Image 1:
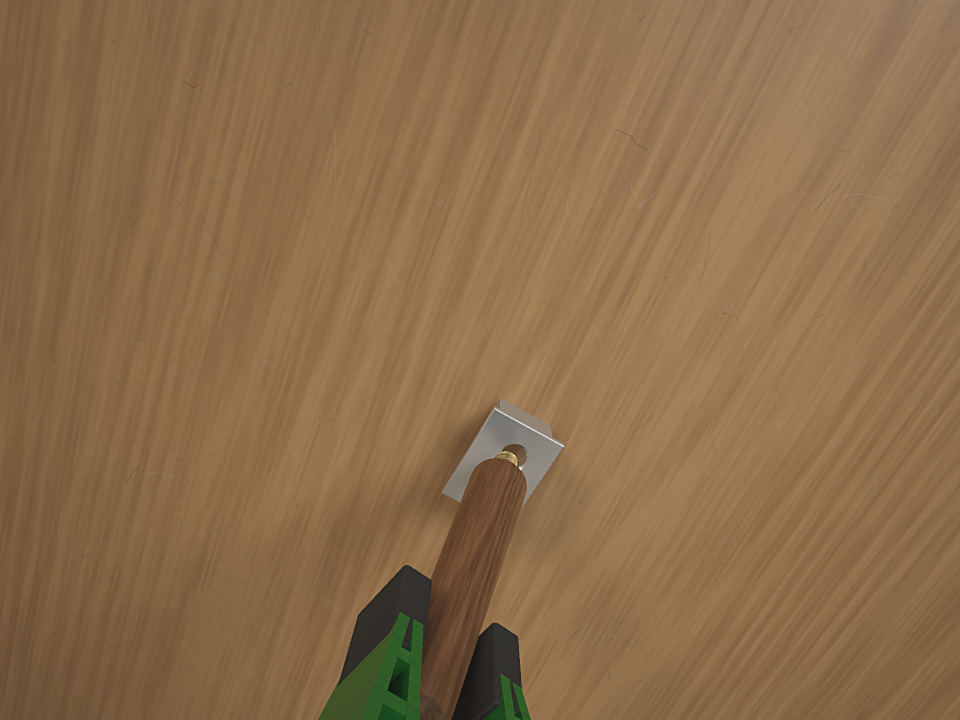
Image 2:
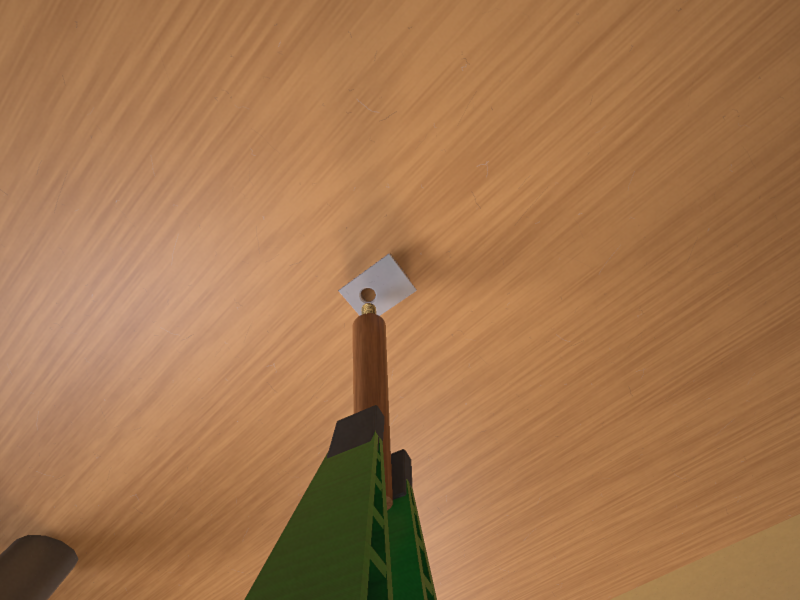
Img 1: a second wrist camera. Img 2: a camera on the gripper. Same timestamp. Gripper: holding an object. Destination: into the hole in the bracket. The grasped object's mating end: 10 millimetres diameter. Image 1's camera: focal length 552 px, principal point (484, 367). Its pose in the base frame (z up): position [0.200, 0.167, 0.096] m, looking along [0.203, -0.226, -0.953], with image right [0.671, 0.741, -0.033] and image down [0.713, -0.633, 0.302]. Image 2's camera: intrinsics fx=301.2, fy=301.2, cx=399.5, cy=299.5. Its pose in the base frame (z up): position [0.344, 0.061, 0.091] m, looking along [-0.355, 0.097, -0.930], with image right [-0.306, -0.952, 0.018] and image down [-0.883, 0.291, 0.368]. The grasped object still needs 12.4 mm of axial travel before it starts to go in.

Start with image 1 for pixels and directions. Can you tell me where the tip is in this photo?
(506, 463)
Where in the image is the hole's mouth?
(513, 457)
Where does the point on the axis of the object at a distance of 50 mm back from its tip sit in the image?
(483, 525)
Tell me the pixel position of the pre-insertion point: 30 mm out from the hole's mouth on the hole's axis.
(515, 496)
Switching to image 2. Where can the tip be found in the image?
(368, 308)
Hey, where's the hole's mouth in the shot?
(368, 295)
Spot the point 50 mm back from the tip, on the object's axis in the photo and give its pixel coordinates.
(370, 359)
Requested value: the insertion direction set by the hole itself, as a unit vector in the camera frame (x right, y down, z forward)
[-0.02, -0.37, 0.93]
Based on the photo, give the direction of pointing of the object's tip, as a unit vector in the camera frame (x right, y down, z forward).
[-0.10, -0.50, 0.86]
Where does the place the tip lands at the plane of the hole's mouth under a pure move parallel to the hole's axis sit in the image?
(370, 301)
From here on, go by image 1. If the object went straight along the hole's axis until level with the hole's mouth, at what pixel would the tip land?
(505, 448)
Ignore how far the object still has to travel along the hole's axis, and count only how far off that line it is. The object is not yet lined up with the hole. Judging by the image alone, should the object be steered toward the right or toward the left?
Toward the right
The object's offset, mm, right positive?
-3.0 mm
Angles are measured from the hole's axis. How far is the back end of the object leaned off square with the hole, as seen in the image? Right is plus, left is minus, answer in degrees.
-8°
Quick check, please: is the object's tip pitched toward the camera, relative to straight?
No
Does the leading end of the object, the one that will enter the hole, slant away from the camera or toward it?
away
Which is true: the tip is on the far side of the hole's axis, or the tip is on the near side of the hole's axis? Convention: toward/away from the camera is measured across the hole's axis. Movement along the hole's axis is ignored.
near side
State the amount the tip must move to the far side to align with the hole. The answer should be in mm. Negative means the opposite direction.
+4.0
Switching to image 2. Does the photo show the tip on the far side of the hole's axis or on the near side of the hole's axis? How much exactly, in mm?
far side, 4.4 mm
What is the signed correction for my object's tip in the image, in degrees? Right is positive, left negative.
7°
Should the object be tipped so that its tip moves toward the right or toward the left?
Its tip should move toward the right.
